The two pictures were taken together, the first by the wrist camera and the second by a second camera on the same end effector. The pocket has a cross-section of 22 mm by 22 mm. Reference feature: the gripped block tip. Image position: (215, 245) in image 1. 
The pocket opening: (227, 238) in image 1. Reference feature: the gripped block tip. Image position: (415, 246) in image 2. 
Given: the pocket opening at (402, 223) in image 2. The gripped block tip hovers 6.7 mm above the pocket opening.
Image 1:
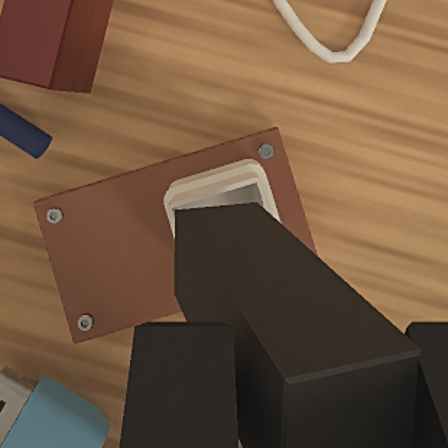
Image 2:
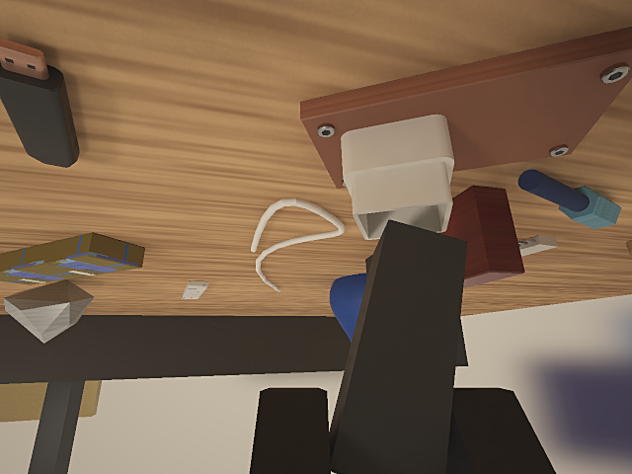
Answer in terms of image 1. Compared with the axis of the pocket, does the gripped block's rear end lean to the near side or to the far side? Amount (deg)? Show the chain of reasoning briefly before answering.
Tip at (215, 245)
50 mm back along its center line: (332, 408)
If it were straight, that would be at (214, 356)
The difference has a component of 69.4 px to the far side
At about 7.69 px/mm, that's 69.4 / 7.69 = 9.0 mm
Its rear end leans asin(9.0 / 50) = 10° that way, so its tip points to the near side
=> 10° to the far side

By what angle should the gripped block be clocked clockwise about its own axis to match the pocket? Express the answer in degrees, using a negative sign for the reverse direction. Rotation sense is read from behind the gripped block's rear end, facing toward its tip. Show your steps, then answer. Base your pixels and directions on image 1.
Across its tip, its midline runs from (176, 250) to (252, 241)
Matched to the pocket, that would run from (177, 261) to (251, 230)
So it's rolled about 17° clockwise
=> -17

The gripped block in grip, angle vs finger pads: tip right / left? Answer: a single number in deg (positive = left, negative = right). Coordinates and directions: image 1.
18

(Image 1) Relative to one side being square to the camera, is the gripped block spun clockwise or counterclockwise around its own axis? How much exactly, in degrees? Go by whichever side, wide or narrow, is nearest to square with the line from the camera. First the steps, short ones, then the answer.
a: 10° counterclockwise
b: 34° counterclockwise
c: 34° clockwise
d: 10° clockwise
Across its tip, its midline runs from (176, 250) to (252, 241)
Square to the camera, that would run from (182, 271) to (247, 220)
So it's rolled about 34° clockwise
=> c

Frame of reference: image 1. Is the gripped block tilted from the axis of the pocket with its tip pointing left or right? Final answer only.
left

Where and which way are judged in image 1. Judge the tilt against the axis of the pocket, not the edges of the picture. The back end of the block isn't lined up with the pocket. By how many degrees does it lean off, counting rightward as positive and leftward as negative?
+18°
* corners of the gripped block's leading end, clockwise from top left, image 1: (176, 210), (254, 203), (251, 278), (175, 289)
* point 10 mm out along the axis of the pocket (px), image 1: (228, 250)
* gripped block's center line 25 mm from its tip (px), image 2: (399, 335)
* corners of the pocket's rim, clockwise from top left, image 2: (357, 214), (447, 203), (441, 231), (368, 238)
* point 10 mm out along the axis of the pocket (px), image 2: (406, 258)
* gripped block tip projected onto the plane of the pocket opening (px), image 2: (412, 223)
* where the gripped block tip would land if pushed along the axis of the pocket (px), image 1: (215, 237)
